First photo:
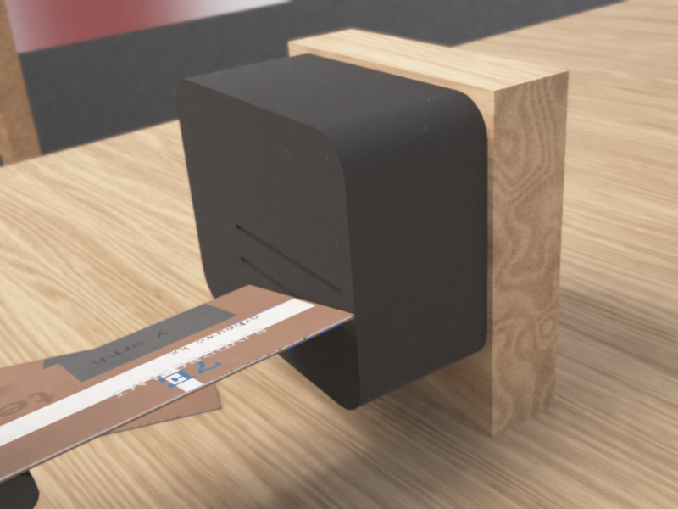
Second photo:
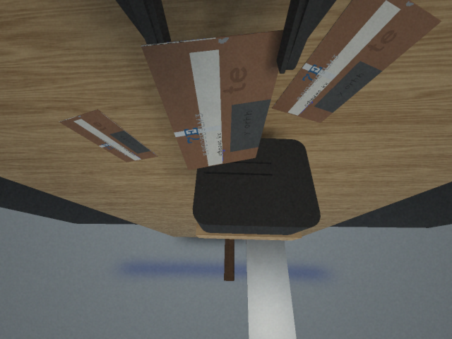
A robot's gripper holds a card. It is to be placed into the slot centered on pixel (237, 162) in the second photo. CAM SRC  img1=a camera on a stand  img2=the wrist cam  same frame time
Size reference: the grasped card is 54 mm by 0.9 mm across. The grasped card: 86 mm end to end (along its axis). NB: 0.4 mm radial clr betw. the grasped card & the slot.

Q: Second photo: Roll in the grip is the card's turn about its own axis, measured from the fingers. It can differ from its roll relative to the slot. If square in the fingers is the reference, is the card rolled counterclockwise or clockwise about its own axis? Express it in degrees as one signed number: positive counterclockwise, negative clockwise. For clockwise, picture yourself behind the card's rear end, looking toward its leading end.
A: 12.2
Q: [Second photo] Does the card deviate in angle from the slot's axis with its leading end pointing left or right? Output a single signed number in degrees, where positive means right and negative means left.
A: 1.5
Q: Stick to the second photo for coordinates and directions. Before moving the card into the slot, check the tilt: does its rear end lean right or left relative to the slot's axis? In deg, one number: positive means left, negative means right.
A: 1.5
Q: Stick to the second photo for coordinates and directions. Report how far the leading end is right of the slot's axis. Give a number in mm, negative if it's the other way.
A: -12.3
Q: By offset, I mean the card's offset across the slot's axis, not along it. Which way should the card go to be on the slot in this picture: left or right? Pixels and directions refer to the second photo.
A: right
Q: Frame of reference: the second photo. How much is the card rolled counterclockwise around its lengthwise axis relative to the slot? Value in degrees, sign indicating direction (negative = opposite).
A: 13.5
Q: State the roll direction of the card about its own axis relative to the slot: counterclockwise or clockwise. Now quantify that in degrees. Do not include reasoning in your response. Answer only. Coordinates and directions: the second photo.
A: Counterclockwise, 13.5 degrees
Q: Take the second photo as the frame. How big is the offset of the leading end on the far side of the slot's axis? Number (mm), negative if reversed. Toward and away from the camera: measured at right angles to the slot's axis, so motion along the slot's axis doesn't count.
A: -5.0
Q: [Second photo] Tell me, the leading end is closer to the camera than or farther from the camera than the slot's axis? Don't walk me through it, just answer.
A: Closer
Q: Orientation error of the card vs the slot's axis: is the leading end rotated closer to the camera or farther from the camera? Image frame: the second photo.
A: Closer
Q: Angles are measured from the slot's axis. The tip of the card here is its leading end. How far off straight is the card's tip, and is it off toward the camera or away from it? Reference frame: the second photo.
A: 2.4°, toward the camera
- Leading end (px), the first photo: [297, 299]
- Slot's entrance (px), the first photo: [287, 291]
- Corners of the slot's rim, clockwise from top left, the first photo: [241, 256], [342, 326], [342, 331], [242, 261]
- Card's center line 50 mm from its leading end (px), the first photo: [113, 379]
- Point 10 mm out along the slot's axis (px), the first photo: [255, 302]
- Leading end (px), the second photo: [222, 163]
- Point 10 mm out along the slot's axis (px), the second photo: [239, 155]
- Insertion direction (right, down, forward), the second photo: [-0.02, 0.46, 0.89]
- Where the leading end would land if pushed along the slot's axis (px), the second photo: [222, 166]
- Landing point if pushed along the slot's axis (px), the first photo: [310, 294]
